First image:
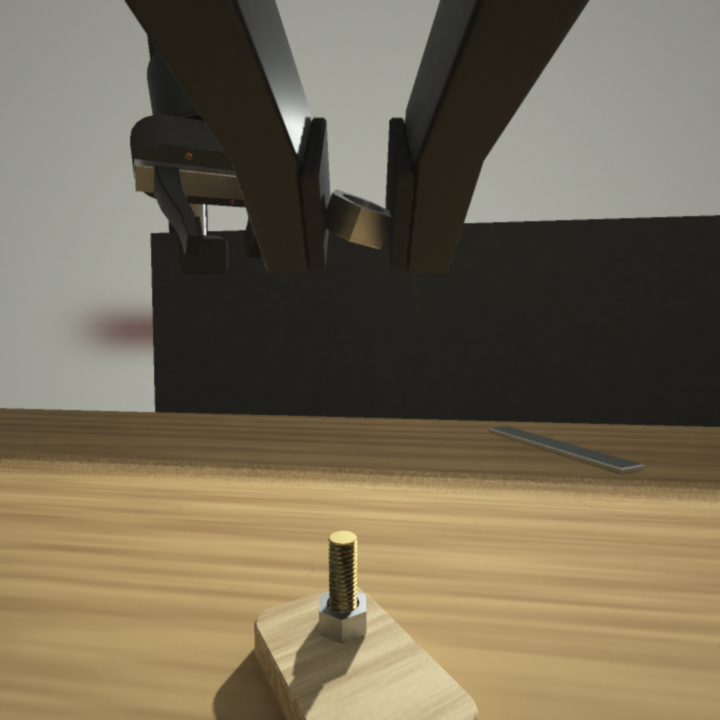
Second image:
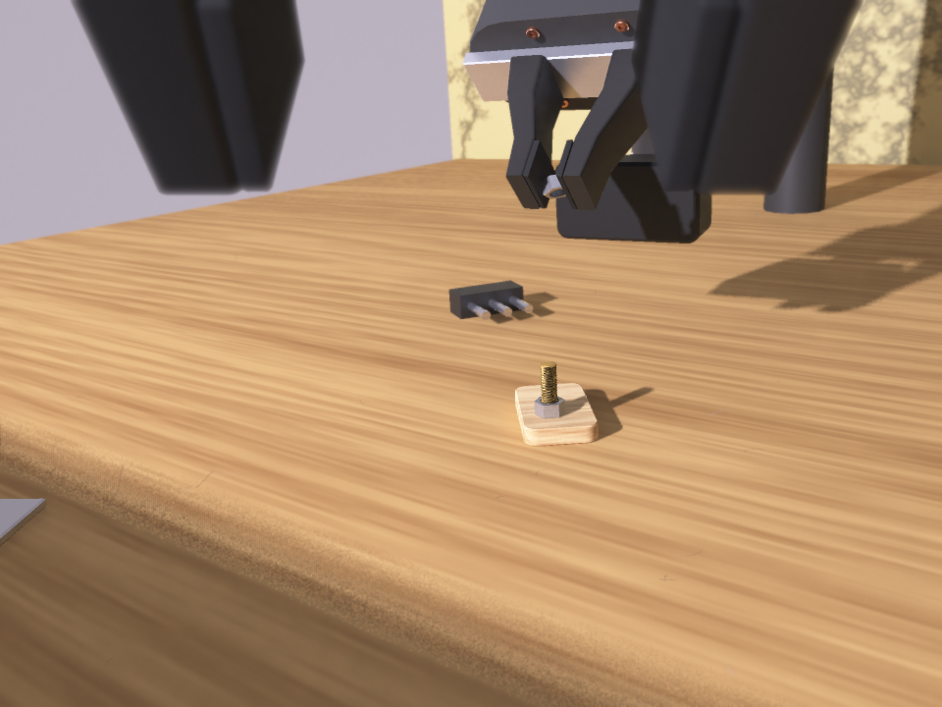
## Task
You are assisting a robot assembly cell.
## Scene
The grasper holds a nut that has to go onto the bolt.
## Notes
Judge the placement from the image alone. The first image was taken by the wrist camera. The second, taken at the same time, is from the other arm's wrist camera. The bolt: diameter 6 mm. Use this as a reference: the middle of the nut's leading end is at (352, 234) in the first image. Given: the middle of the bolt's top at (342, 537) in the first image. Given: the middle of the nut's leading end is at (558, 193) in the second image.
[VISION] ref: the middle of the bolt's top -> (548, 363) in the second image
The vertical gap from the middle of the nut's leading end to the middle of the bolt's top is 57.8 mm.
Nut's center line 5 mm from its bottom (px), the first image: (363, 203)
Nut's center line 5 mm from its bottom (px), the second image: (556, 180)
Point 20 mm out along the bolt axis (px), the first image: (342, 441)
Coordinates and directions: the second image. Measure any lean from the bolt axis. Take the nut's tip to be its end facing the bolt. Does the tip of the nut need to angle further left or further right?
Further left
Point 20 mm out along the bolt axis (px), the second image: (546, 309)
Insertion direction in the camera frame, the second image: [0.06, 0.95, 0.31]
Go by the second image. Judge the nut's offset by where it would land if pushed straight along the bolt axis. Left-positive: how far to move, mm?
5.4 mm
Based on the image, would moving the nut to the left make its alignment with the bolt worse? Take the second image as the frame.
No
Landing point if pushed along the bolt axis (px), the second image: (562, 347)
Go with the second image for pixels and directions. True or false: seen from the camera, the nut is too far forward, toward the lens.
False
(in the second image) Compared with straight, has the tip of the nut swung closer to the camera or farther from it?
closer
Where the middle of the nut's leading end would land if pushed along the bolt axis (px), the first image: (352, 590)
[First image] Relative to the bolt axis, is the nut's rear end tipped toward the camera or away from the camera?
Toward
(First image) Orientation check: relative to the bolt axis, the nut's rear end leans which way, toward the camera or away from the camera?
Toward
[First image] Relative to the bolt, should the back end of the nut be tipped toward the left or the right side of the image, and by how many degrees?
Toward the left side, 20 degrees
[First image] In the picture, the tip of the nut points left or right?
left
